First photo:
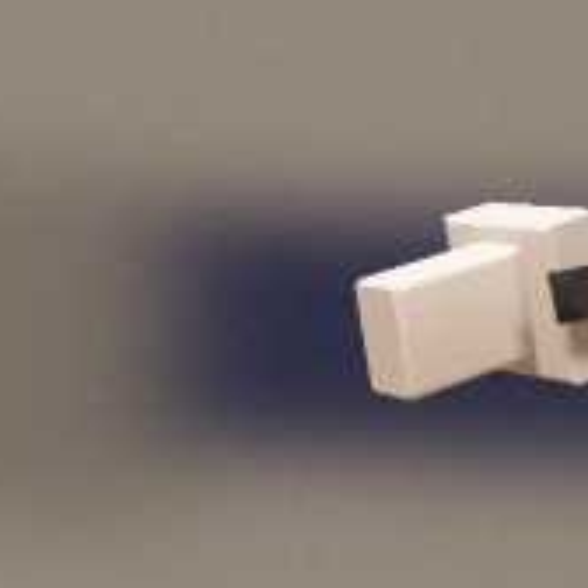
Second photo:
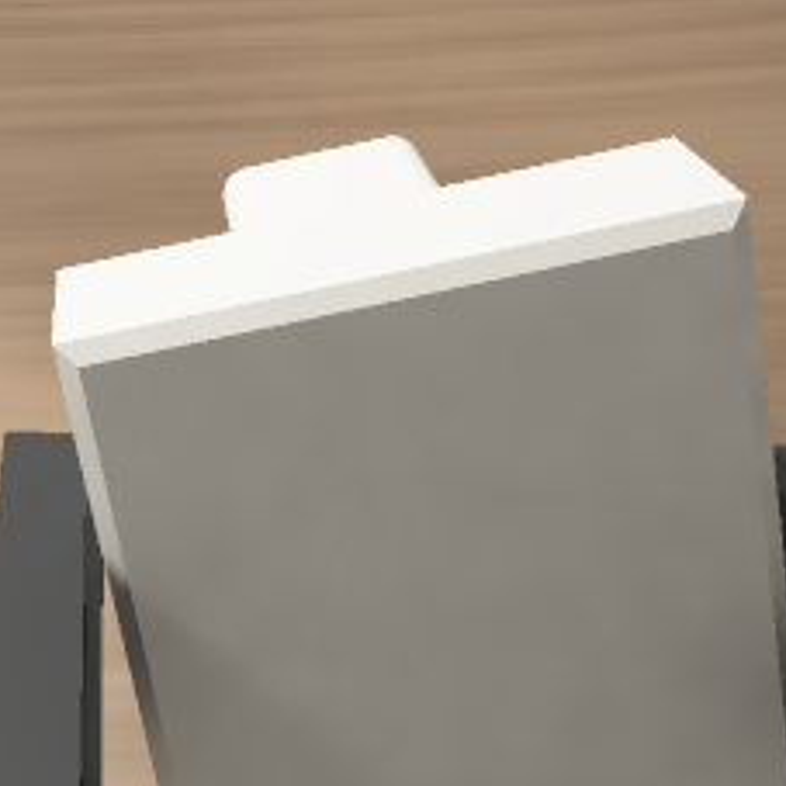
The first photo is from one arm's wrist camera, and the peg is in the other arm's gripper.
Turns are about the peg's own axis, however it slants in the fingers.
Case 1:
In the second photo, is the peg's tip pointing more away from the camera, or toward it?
Away
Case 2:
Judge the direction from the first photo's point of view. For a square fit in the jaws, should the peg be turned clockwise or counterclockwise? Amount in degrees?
Counterclockwise, 14°
